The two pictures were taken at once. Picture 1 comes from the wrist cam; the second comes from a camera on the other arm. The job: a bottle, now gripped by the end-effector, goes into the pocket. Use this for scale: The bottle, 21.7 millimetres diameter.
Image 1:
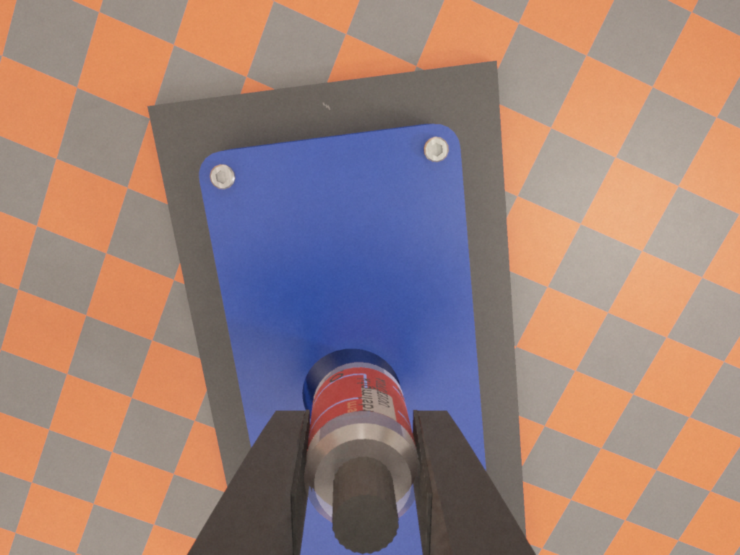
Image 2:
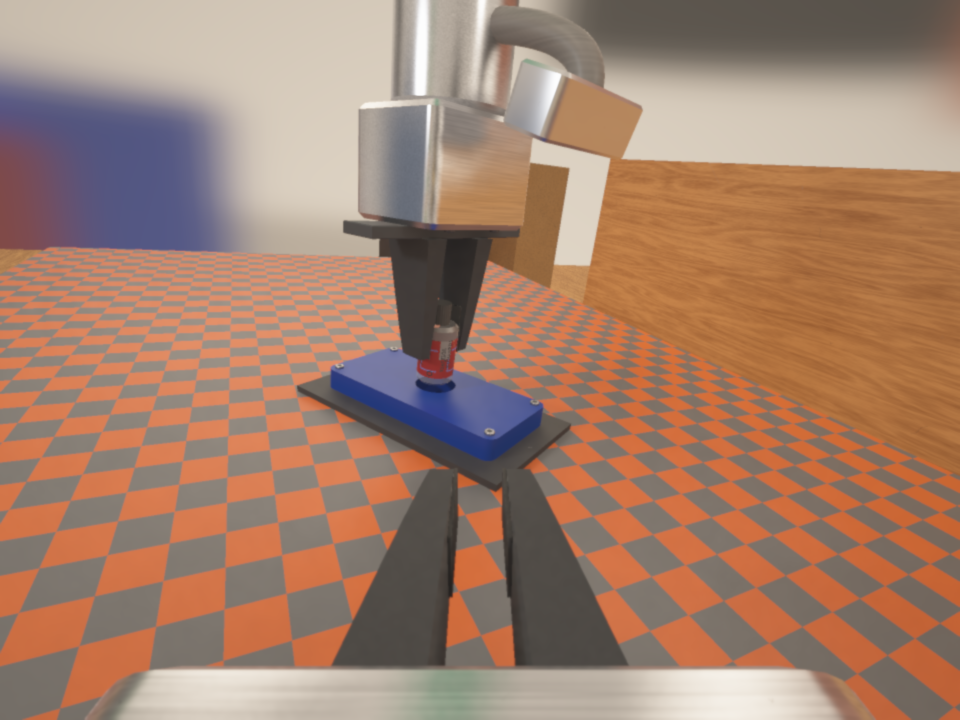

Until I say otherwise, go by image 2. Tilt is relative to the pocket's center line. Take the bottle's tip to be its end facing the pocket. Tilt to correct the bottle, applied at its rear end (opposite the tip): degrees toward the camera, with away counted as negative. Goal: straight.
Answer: -3°

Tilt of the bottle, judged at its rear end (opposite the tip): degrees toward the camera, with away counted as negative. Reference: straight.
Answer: 3°

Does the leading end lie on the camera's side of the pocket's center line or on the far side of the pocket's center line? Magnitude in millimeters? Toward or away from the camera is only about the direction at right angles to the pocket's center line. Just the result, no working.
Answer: Camera's side, 1.2 mm

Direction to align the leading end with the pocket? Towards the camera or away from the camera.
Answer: Away

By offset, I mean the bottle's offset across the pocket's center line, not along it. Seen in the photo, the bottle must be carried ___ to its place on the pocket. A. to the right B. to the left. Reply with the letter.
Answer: A

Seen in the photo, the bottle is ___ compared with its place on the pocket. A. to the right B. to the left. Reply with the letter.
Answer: B

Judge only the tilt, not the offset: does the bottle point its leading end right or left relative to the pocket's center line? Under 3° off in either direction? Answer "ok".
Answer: ok

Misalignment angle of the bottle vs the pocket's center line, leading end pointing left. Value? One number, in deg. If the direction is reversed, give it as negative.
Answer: 1

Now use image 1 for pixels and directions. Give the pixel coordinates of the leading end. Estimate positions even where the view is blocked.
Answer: [358, 402]

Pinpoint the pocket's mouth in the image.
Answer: [351, 394]

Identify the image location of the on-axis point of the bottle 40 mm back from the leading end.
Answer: [363, 496]

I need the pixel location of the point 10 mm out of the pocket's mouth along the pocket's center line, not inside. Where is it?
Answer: [351, 414]

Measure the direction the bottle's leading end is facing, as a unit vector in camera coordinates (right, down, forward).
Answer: [-0.03, -0.21, 0.98]

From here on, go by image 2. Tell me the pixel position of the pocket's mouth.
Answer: [435, 384]

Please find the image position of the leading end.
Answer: [434, 378]

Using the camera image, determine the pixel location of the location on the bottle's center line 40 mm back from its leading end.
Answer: [440, 315]

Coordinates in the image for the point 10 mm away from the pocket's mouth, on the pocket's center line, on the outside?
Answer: [436, 368]

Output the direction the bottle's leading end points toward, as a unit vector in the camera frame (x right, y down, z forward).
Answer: [-0.14, 0.91, 0.40]

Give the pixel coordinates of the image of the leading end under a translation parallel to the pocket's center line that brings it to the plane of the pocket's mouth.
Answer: [433, 384]

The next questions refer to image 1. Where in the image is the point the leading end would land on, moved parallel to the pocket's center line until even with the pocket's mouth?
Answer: [358, 394]
